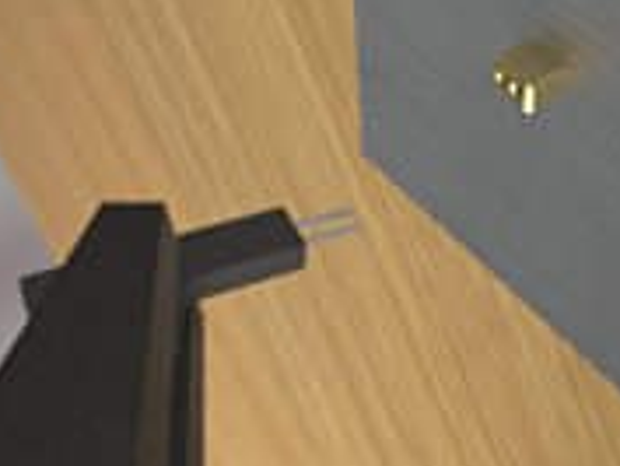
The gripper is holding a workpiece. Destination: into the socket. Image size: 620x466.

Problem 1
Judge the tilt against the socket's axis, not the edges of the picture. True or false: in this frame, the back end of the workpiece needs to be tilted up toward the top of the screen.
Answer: False

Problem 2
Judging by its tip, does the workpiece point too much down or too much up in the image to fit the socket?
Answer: down

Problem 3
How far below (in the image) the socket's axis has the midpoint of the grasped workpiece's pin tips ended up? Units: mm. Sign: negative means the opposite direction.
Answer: 4.5

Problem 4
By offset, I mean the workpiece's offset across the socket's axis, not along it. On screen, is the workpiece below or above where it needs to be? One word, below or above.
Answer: below

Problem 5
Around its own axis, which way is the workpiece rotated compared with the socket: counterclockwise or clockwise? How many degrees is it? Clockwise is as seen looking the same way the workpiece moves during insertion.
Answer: Unclear from this view: probably between 33.0° clockwise and 20.0° counterclockwise. A closer look or another angle would help.

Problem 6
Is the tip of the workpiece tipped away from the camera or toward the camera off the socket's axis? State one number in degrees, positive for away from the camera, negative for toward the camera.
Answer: -0.7
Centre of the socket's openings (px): [509, 85]
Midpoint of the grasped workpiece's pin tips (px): [356, 218]
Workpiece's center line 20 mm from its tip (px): [169, 272]
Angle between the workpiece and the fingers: 61.0°
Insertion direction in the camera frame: [0.76, -0.45, 0.48]
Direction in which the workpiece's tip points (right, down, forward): [0.85, -0.24, 0.46]
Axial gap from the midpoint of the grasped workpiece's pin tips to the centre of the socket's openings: 25.1 mm
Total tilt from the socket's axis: 13.3°
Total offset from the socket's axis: 4.5 mm
